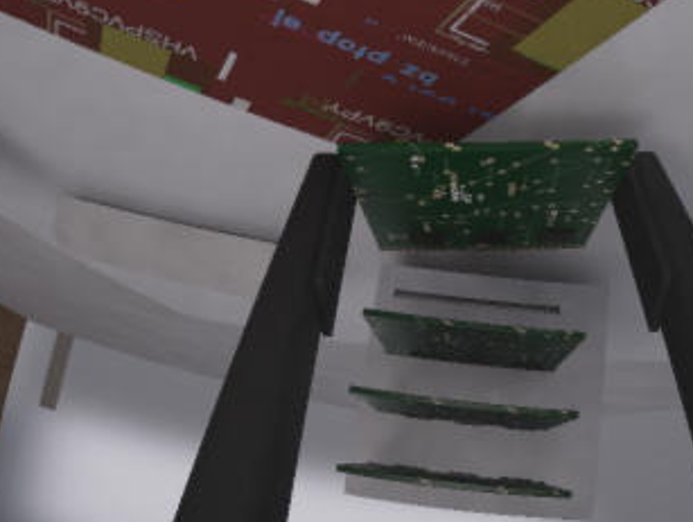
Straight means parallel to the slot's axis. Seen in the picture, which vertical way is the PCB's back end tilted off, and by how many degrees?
Down, 2°

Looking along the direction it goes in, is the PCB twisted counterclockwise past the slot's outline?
Yes.

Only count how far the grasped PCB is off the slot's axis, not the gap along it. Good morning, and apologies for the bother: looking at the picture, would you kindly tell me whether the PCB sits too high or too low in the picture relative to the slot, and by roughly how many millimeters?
Too high, by 3.4 mm
